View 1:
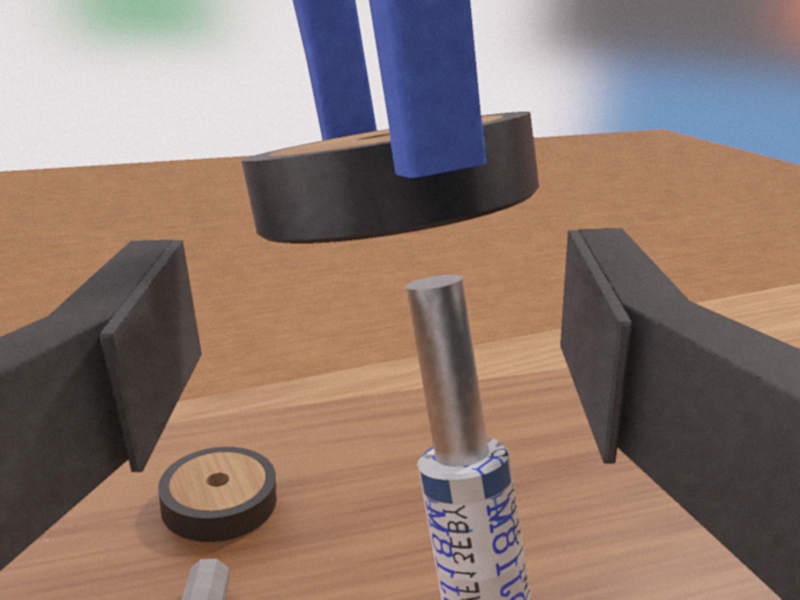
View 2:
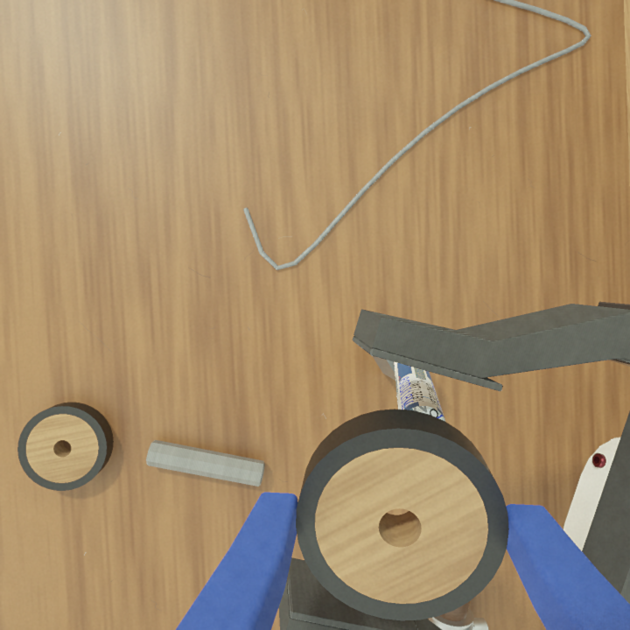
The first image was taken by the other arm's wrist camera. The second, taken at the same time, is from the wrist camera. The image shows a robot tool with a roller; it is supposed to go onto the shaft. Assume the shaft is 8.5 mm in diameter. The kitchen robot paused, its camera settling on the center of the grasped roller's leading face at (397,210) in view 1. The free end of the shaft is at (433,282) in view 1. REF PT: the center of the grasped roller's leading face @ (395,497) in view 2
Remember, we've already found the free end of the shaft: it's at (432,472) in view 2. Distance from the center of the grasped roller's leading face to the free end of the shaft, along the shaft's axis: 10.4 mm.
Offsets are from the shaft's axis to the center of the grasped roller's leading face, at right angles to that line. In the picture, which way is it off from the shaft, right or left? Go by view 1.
left
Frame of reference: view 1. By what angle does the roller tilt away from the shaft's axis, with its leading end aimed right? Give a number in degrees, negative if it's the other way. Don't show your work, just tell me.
-1
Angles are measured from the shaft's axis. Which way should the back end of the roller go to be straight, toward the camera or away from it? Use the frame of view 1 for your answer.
Away from the camera, by 3°.
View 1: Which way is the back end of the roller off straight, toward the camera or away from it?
Toward the camera, by 3°.
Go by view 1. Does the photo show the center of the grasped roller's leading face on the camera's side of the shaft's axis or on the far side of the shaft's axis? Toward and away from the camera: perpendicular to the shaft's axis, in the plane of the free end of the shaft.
far side
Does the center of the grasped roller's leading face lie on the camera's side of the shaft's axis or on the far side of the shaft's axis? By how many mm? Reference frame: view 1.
far side, 8.6 mm
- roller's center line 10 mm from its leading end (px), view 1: (386,145)
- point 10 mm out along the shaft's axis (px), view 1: (422,215)
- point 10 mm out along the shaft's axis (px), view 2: (436,494)
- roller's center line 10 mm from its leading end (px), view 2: (399,523)
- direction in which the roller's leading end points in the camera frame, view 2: [0.10, -0.17, 0.98]
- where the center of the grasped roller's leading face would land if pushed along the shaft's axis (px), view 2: (394,475)
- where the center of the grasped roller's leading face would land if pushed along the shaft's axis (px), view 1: (408,275)
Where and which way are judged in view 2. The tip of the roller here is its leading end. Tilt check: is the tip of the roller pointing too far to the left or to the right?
left
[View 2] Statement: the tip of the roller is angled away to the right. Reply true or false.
false
